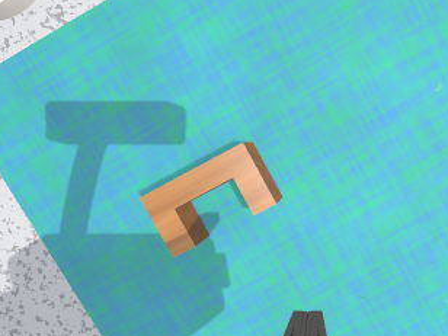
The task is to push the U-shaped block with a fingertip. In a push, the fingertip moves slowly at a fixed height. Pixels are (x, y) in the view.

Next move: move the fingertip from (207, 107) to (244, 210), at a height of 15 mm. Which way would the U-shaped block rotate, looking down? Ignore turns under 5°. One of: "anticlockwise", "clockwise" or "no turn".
clockwise
